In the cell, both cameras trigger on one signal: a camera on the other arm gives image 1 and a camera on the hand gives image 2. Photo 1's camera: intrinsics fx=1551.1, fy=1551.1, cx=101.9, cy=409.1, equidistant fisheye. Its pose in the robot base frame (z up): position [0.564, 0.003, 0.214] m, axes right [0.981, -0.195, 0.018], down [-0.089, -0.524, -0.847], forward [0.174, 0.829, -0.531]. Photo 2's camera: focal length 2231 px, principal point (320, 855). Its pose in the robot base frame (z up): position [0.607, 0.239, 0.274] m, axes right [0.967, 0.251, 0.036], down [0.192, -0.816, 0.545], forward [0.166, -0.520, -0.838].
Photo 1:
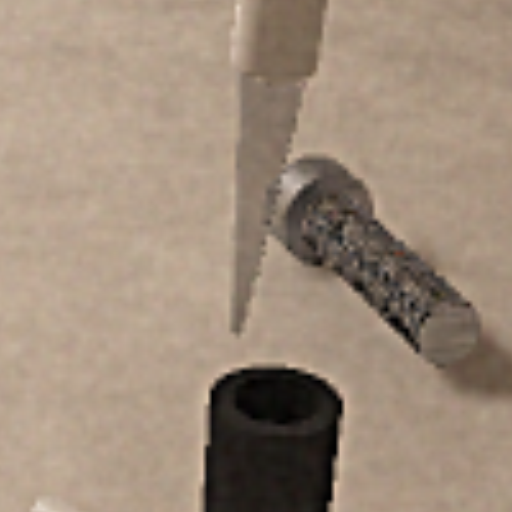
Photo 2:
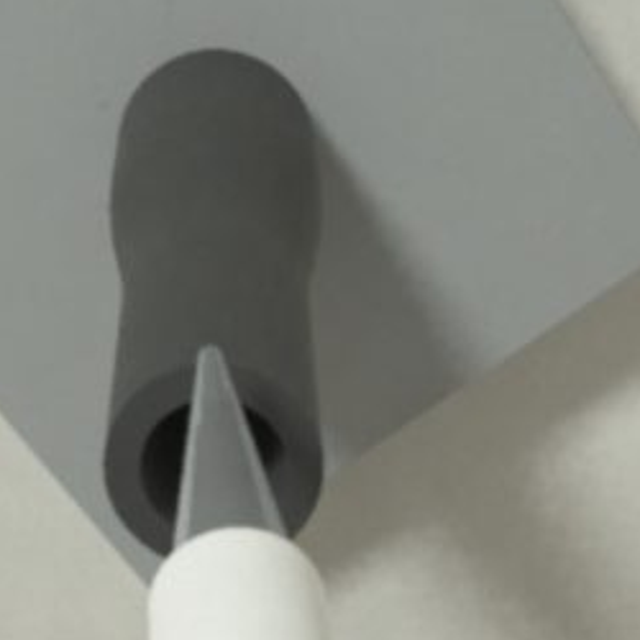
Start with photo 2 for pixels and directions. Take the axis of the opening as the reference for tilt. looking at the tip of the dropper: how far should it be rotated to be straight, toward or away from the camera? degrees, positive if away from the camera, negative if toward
+2.5°
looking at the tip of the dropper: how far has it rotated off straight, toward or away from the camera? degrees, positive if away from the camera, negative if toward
-2.5°
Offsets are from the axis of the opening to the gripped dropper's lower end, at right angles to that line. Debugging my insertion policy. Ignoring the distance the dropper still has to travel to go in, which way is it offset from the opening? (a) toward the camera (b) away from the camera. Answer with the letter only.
a
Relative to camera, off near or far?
Near
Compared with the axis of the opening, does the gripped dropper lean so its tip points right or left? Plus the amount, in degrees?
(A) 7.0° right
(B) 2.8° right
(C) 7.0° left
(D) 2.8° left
D
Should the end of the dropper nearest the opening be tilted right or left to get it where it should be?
right
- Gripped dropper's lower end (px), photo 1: (236, 331)
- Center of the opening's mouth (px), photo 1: (276, 399)
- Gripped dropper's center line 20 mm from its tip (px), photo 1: (255, 199)
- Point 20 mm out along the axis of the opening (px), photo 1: (287, 264)
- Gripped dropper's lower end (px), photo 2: (210, 356)
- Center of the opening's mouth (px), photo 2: (213, 469)
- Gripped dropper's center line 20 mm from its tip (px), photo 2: (222, 473)
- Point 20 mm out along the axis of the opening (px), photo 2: (212, 578)
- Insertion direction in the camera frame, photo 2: [-0.04, -0.54, 0.84]
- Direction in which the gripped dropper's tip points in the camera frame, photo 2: [-0.08, -0.58, 0.81]
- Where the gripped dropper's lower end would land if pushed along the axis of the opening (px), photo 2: (210, 335)
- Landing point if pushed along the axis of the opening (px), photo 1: (234, 360)
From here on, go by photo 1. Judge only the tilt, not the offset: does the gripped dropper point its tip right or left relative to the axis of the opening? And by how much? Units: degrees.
3.7° left
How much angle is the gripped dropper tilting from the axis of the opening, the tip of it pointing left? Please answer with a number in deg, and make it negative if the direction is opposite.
3.7
